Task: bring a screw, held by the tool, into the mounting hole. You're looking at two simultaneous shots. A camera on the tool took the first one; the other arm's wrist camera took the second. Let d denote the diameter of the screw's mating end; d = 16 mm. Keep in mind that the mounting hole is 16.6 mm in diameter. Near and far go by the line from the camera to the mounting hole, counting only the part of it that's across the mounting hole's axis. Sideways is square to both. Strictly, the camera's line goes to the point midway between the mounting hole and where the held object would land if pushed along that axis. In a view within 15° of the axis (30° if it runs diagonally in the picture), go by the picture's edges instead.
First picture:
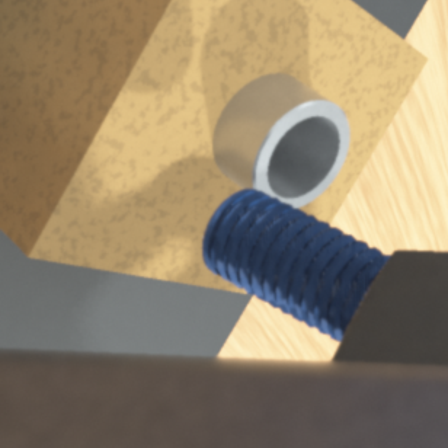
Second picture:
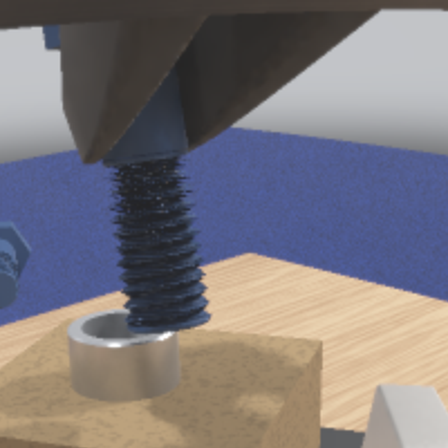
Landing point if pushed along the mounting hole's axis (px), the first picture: (214, 213)
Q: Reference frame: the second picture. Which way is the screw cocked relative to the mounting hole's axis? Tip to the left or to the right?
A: Right
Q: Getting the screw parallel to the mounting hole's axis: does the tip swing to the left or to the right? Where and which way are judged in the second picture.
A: Left
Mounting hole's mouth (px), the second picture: (122, 325)
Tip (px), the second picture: (169, 325)
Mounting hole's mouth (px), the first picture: (304, 158)
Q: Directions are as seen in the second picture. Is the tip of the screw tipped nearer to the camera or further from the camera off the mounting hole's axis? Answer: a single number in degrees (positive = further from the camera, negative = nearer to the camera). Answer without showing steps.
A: -9
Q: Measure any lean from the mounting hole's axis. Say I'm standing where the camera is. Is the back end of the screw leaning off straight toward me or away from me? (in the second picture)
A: Away
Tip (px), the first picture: (234, 230)
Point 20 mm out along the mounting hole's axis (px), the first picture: (381, 212)
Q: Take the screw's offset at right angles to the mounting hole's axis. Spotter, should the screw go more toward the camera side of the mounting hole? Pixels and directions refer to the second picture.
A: No
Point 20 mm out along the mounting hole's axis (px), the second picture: (116, 227)
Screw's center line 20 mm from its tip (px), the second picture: (153, 215)
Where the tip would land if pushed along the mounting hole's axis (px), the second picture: (170, 354)
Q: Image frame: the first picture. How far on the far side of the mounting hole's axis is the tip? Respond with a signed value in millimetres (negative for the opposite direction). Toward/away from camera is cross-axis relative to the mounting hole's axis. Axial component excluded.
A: -9
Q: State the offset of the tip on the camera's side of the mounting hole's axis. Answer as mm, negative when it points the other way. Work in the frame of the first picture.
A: 9
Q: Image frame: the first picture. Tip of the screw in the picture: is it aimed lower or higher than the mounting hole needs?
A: lower
